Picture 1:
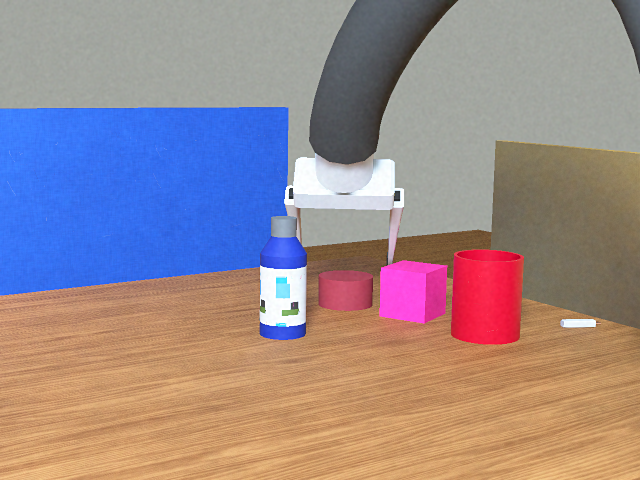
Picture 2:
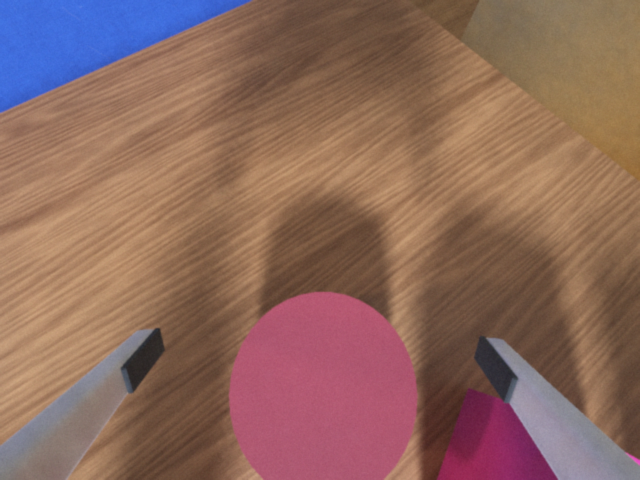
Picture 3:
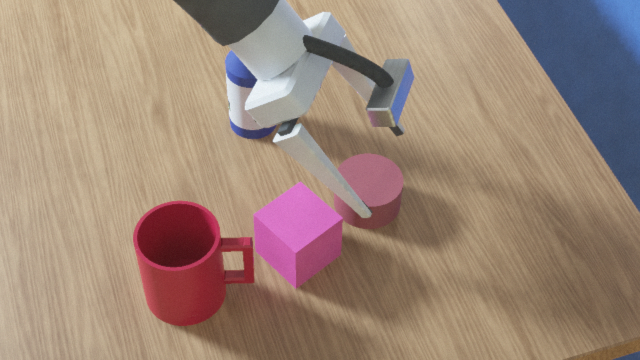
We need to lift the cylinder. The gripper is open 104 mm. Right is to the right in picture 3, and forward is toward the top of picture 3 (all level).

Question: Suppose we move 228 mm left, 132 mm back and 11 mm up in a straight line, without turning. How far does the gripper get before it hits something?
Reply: About 15 mm
